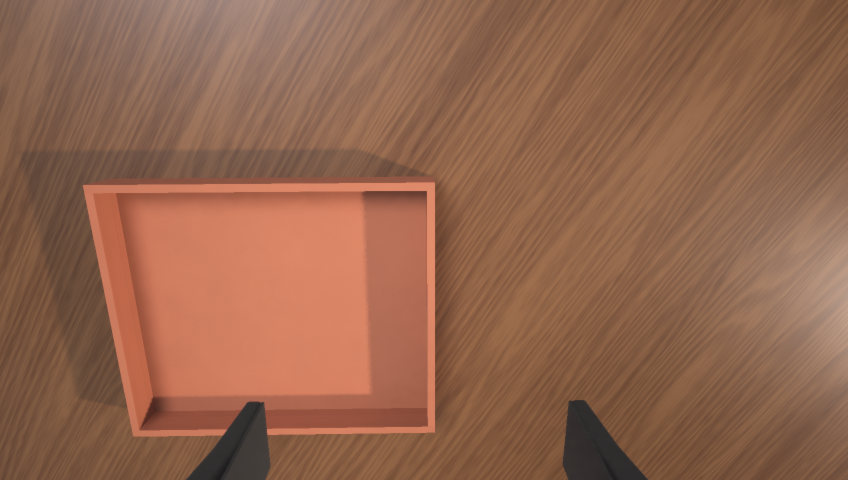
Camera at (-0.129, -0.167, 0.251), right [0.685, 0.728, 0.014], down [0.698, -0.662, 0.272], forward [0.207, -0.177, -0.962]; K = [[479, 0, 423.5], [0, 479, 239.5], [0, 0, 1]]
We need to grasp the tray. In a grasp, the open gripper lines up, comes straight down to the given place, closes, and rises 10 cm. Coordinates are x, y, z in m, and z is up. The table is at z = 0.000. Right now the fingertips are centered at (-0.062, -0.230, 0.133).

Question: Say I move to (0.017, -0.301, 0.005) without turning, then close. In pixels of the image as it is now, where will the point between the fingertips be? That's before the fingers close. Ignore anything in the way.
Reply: (421, 443)

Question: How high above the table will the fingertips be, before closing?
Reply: 0.005 m

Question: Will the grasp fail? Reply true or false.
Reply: true

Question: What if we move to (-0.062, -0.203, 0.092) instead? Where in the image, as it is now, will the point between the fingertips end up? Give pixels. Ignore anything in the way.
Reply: (471, 314)

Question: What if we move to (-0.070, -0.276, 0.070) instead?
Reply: (327, 389)

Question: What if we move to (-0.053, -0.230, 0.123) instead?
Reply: (437, 430)
